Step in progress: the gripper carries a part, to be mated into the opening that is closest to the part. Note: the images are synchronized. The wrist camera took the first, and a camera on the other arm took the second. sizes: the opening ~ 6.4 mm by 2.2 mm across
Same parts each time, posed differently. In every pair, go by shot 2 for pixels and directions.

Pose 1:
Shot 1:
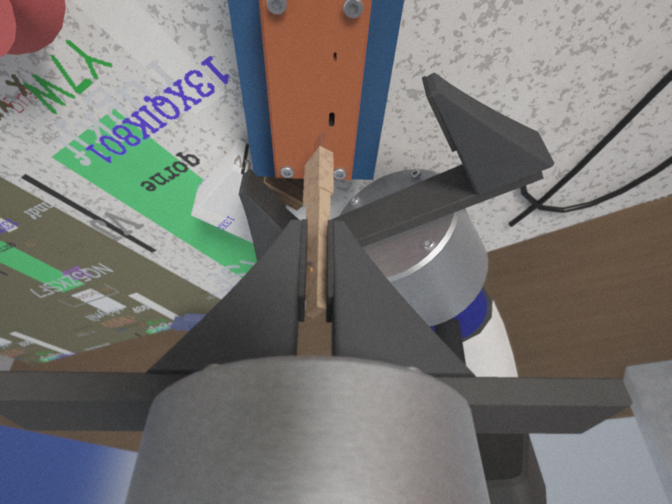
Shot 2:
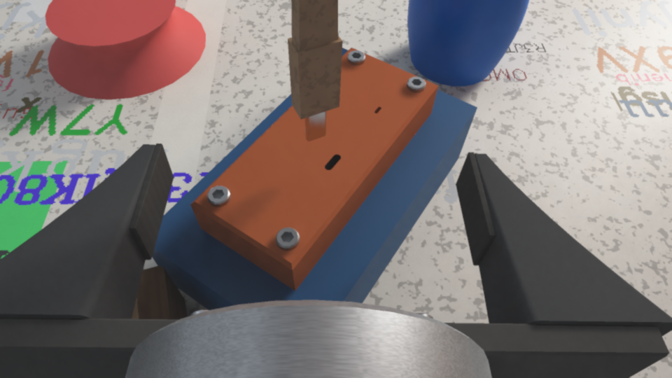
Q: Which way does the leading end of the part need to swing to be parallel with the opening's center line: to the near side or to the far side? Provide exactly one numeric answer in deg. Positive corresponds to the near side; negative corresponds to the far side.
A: -1

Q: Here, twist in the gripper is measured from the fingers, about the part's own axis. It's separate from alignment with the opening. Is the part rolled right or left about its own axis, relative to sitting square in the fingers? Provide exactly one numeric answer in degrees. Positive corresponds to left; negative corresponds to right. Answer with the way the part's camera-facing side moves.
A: 30

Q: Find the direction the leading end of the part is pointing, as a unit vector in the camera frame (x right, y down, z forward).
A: [-0.03, 0.59, 0.81]

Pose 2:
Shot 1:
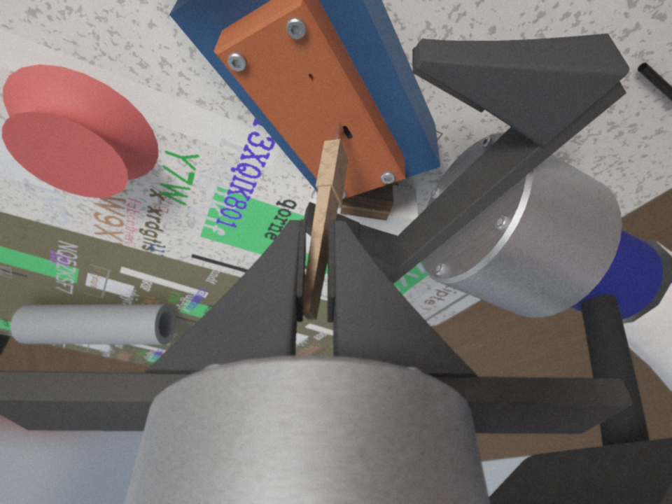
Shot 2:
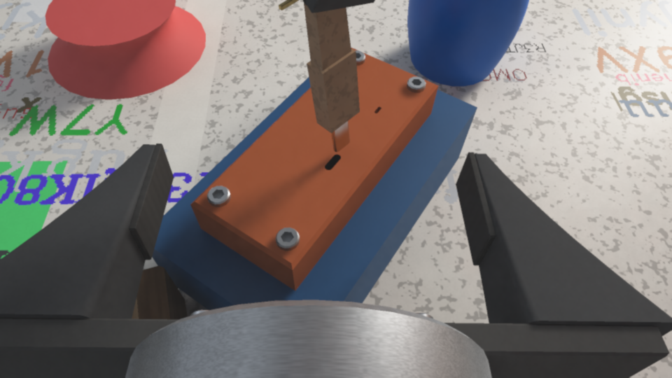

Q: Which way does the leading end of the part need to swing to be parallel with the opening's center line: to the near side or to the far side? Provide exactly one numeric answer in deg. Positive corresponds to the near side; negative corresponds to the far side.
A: -1

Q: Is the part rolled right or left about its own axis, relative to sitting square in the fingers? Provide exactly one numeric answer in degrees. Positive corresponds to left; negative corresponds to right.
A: -20

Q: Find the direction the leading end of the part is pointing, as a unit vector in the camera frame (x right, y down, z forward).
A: [0.09, 0.59, 0.80]

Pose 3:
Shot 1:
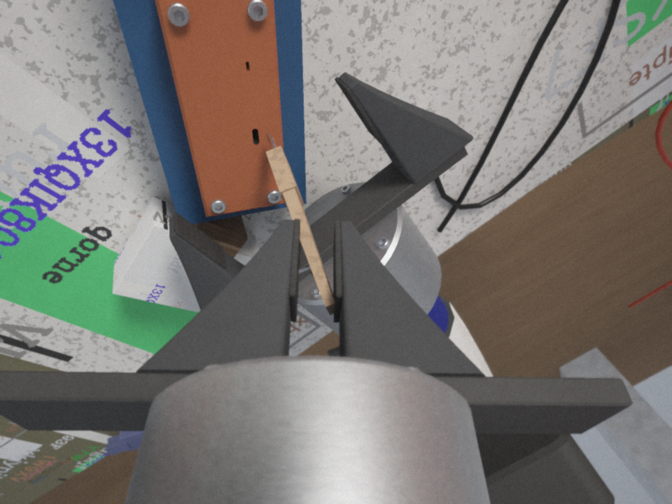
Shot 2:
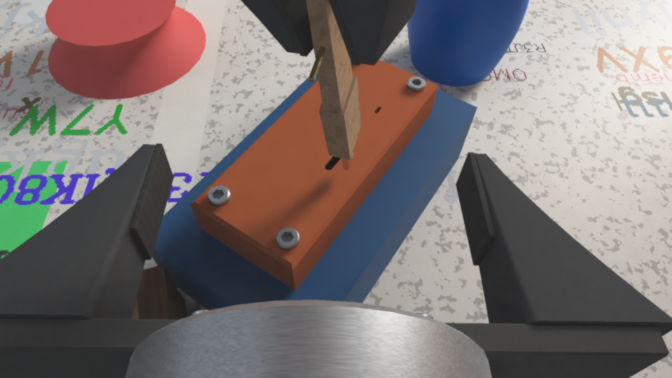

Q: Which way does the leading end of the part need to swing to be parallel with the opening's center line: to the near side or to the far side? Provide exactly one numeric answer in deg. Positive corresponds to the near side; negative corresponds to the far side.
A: 10

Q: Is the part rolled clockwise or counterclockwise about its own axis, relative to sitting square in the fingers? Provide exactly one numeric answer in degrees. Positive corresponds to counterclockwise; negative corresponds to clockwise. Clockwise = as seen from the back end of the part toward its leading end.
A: 15

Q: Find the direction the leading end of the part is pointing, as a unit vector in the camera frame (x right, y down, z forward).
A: [0.09, 0.42, 0.90]
